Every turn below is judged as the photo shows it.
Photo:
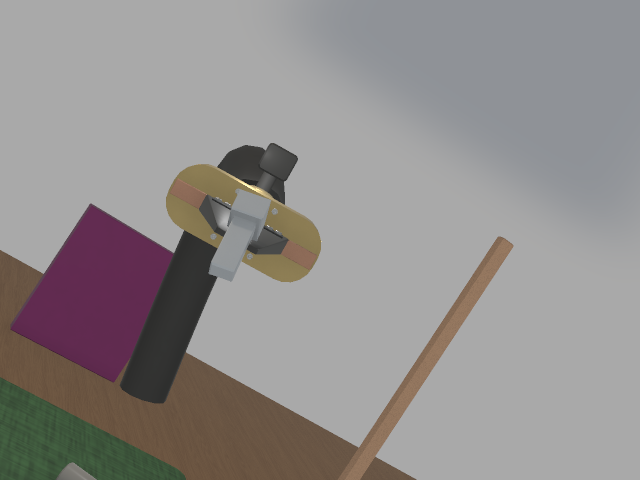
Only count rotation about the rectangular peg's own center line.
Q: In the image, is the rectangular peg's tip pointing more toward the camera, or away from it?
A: Toward

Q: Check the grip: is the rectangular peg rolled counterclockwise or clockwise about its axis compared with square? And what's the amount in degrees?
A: Counterclockwise, 11°
